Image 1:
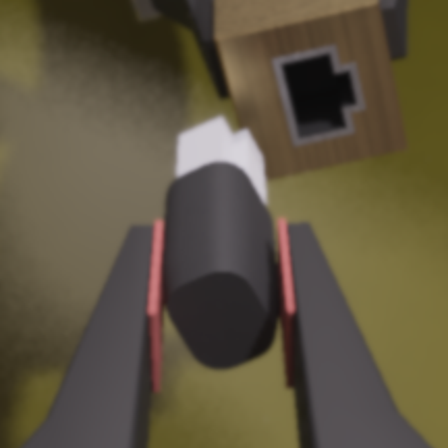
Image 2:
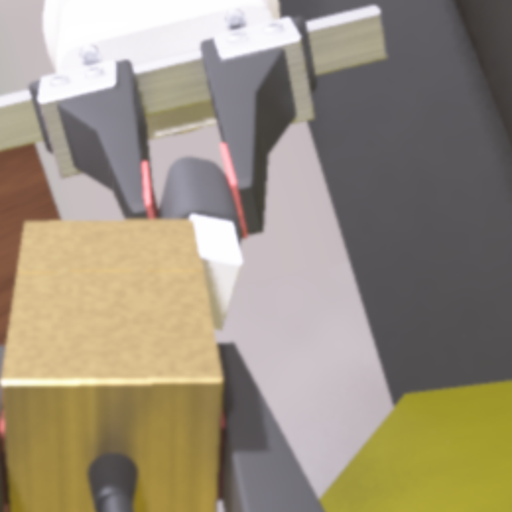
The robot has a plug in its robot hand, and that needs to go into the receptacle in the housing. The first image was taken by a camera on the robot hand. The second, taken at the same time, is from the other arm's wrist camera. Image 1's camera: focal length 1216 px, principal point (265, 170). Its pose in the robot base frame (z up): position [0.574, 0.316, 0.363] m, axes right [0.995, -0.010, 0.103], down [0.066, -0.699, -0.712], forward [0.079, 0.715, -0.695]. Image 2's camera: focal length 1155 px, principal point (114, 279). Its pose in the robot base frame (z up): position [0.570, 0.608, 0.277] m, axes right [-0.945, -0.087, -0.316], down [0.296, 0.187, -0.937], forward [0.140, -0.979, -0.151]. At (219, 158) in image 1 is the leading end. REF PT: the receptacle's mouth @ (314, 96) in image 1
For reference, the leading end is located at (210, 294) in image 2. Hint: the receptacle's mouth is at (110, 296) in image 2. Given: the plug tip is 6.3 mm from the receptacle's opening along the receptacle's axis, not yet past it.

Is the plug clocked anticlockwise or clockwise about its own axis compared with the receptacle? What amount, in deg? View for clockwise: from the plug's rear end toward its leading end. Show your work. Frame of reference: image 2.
Across its leading end, its midline runs from (181, 288) to (238, 299)
Matched to the receptacle, that would run from (180, 294) to (239, 293)
So it's rolled about 13° anticlockwise
Answer: Anticlockwise, 13 degrees
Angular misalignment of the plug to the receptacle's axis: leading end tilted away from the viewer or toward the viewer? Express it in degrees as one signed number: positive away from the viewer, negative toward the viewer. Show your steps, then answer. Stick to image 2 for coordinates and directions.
Leading end at (210, 294)
30 mm back along its center line: (195, 213)
If it were straight, that would be at (195, 213)
The difference has a component of 0.0 px toward the viewer
At about 5.33 px/mm, that's 0.0 / 5.33 = 0.0 mm
Its rear end leans asin(0.0 / 30) = 0° that way
Answer: 0
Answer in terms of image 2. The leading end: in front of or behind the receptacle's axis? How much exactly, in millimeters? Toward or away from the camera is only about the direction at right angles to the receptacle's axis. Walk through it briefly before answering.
Image 2: leading end at (210, 294), receptacle at (110, 296)
Image 1: leading end at (219, 158), receptacle at (314, 96)
Let g be the gap along the axis, d the offset away from image 2's camera, and s the offset to the right in image 2
s ≈ 14.4 mm
In image 2 it looks 0.1 mm out along the axis: 0.46 g - 0.88 d + 0.08 s = 0.1
In image 1 it looks 6.1 mm out along the axis: 0.41 g + 0.91 d - 0.05 s = 6.1
Solving: g = 6.5 mm, d = 4.6 mm
Answer: Behind, 4.6 mm
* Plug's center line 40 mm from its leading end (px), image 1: (221, 321)
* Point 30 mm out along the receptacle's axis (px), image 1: (332, 197)
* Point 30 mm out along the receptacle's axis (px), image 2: (109, 211)
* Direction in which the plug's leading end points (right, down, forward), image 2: [0.01, 0.45, -0.89]
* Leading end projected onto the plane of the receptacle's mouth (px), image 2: (214, 314)
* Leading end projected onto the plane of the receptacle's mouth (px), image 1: (219, 138)
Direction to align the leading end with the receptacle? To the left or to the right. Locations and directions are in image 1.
Right
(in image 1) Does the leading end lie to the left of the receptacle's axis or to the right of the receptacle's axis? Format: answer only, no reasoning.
Left
